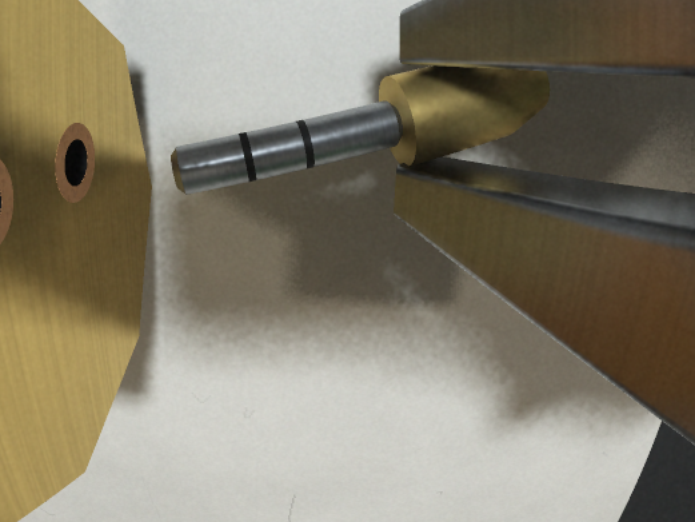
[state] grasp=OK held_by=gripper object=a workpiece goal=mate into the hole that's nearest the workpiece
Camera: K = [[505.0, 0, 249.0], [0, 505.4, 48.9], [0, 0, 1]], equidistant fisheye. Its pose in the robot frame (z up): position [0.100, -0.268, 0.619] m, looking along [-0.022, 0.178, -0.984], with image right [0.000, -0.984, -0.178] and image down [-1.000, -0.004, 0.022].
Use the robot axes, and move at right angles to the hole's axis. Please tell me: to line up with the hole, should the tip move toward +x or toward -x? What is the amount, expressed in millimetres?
0.0 mm
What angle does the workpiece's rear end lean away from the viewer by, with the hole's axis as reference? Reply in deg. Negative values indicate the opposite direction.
12
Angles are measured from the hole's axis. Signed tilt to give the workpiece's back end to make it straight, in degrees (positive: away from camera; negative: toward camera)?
-12°
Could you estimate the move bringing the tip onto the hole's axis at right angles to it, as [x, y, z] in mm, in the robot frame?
[0.0, 0.0, 0.0]
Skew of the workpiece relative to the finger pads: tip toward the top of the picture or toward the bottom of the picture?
down
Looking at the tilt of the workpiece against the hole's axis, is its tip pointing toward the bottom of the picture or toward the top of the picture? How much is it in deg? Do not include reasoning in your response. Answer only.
15° down
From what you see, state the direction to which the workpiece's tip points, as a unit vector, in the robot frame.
[-0.19, 0.94, 0.27]
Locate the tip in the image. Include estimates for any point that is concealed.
[174, 171]
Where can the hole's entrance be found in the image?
[76, 162]
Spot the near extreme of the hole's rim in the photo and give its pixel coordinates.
[64, 161]
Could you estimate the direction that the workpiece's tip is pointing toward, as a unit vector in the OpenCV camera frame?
[-0.98, 0.20, -0.10]
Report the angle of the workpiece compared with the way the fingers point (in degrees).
62
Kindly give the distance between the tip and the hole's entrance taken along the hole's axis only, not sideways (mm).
14.4
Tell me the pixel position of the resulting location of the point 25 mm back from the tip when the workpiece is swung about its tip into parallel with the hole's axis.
[374, 180]
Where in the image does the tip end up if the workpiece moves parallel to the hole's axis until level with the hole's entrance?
[76, 163]
